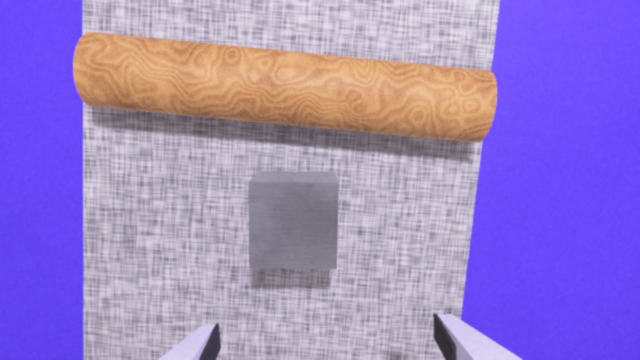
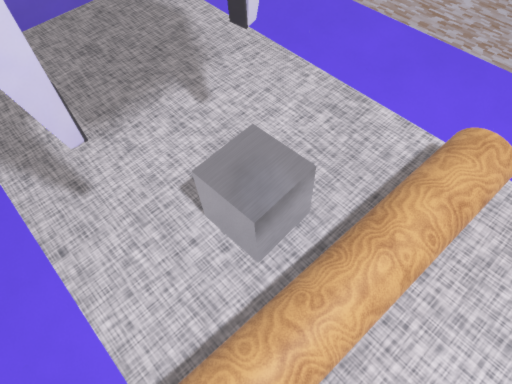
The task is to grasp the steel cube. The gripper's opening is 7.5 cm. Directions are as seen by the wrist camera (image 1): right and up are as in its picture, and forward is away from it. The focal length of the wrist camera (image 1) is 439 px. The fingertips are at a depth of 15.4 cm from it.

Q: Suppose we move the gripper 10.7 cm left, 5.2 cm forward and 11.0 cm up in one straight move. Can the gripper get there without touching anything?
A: No.

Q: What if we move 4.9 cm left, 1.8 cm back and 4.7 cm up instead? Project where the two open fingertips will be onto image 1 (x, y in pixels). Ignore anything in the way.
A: (49, 206) and (290, 194)

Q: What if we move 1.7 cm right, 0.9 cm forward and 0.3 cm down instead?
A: (271, 335) and (472, 325)

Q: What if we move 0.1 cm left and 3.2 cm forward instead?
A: (235, 308) and (412, 300)

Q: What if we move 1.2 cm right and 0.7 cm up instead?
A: (253, 316) and (466, 305)
